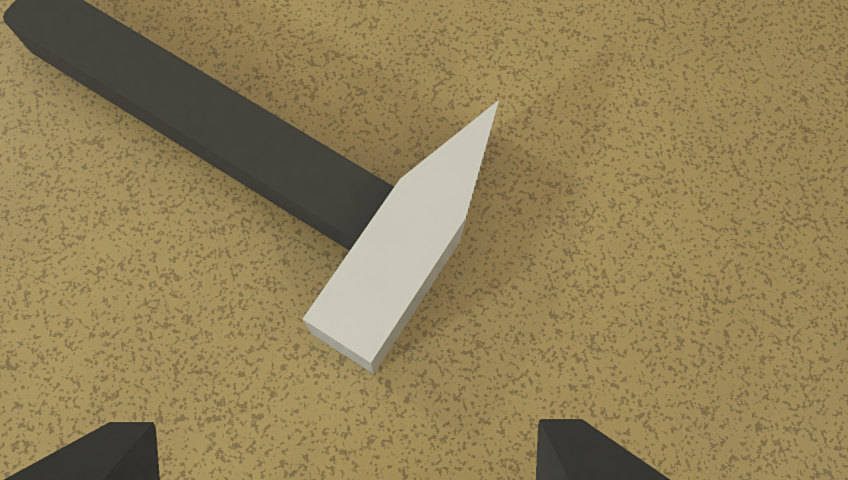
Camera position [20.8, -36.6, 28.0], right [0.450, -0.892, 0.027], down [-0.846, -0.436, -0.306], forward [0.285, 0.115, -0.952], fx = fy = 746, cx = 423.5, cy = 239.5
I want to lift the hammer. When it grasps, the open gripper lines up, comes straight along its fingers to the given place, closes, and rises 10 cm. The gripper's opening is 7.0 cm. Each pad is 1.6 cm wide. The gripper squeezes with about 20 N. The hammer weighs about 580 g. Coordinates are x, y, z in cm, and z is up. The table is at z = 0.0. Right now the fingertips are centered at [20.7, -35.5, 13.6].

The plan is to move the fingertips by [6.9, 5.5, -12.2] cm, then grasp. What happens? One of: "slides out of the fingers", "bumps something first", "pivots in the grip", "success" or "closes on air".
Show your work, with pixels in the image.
Open fingertips: [237, 227] and [424, 227]
Their height above the table: 1.4 cm
Way in: a finger hits the hammer at [425, 255].
Answer: bumps something first

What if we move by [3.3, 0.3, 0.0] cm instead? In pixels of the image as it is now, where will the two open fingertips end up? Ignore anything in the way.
[236, 298] and [589, 297]

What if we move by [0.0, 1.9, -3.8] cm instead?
[141, 427] and [438, 425]
